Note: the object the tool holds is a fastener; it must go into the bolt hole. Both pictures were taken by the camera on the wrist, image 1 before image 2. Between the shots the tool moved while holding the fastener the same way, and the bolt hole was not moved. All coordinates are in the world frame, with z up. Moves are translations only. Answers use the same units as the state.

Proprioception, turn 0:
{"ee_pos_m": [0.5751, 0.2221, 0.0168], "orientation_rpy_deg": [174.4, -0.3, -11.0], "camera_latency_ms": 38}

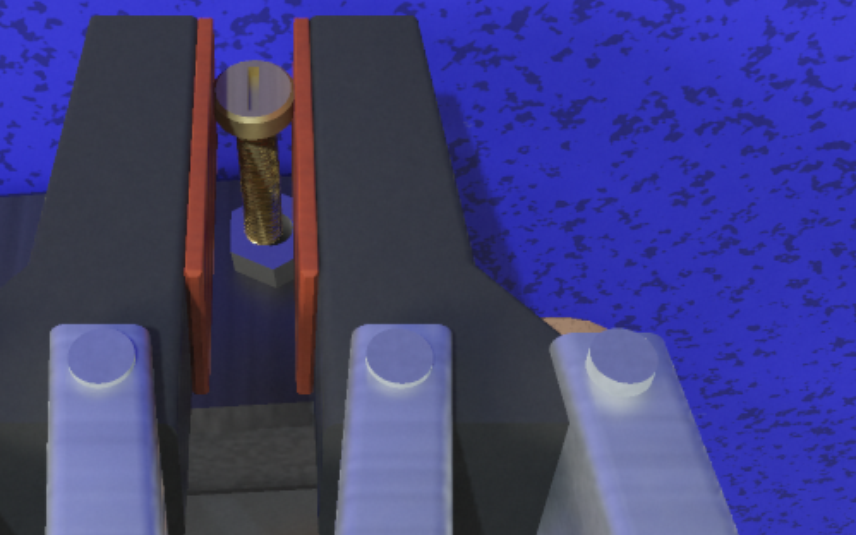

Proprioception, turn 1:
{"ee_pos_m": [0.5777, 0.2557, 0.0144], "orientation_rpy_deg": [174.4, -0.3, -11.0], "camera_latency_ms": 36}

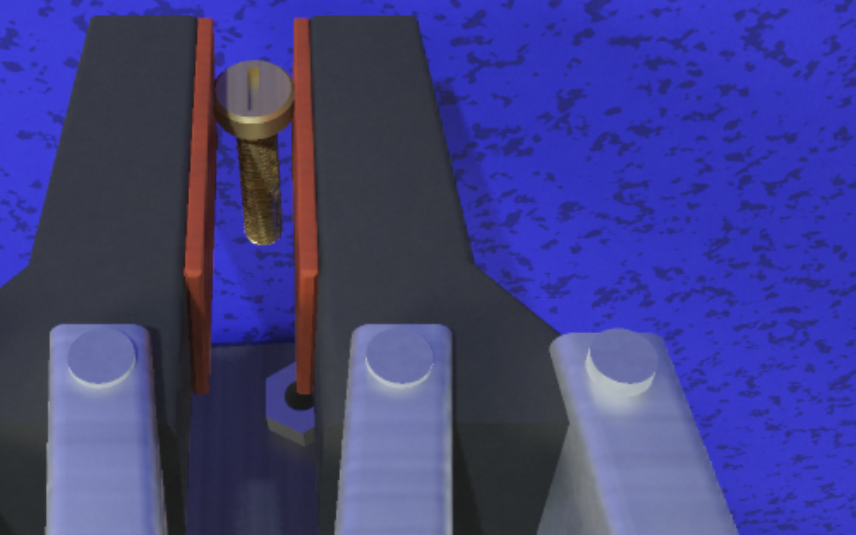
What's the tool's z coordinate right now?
0.0144 m
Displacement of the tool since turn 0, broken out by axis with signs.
[0.0026, 0.0336, -0.0024]
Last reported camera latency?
36 ms
